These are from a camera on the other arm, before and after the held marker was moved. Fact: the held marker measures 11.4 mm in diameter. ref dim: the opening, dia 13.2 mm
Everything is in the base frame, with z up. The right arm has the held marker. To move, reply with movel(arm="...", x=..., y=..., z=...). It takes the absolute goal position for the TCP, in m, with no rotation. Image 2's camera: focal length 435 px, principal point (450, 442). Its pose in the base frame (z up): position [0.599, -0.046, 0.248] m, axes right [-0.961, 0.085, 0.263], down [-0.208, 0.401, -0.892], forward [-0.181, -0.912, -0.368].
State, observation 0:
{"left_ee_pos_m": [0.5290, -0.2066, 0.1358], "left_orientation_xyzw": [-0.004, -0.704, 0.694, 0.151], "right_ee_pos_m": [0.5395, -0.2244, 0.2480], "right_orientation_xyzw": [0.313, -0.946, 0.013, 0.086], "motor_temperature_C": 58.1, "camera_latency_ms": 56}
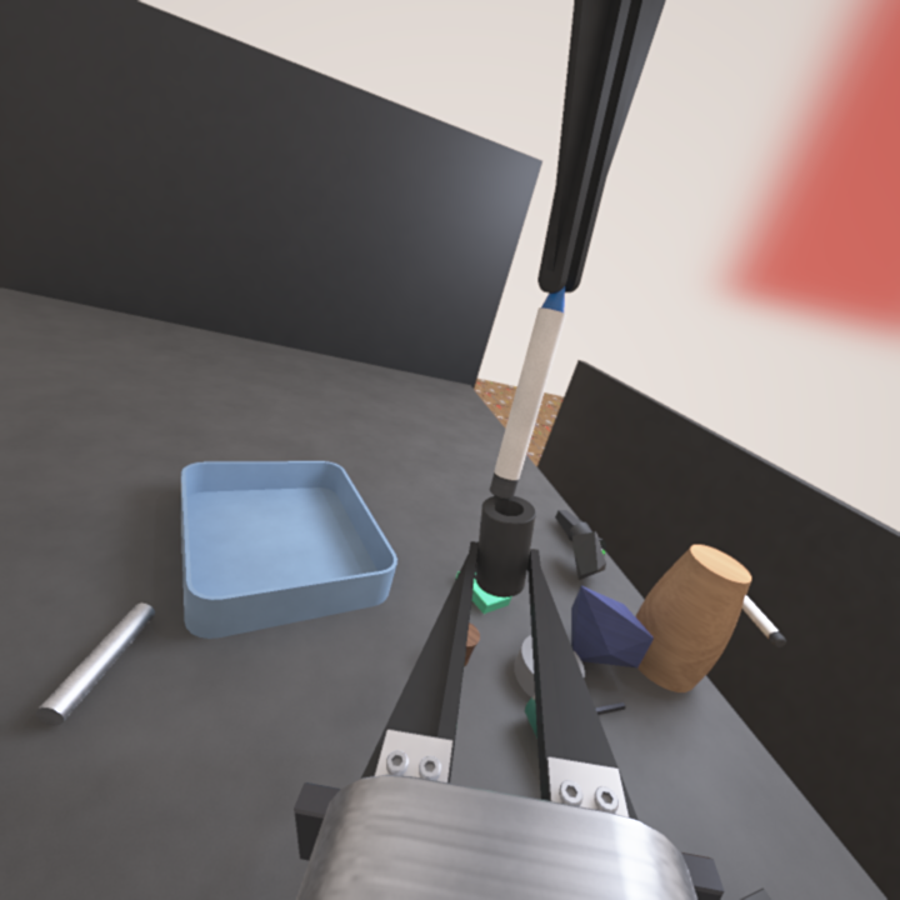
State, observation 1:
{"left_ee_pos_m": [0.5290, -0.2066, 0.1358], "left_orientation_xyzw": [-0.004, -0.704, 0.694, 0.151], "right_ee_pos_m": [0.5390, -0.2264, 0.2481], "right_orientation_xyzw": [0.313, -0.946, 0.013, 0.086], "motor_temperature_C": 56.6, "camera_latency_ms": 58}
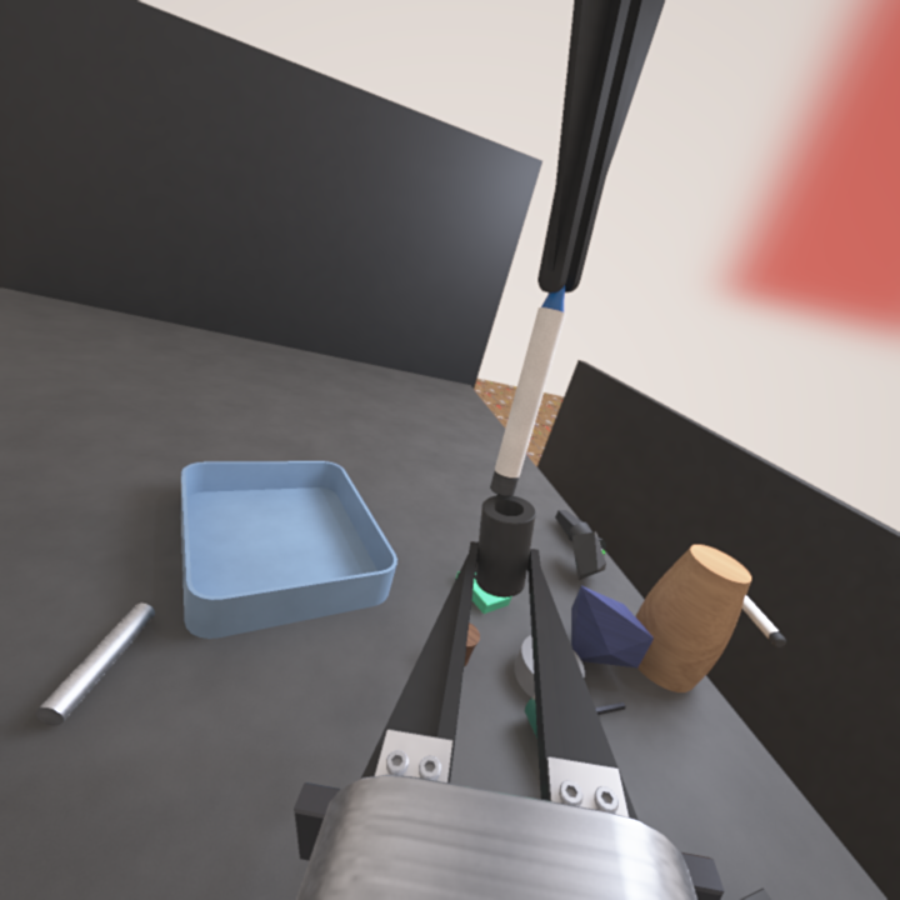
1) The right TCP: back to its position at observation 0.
movel(arm="right", x=0.5395, y=-0.2244, z=0.2480)
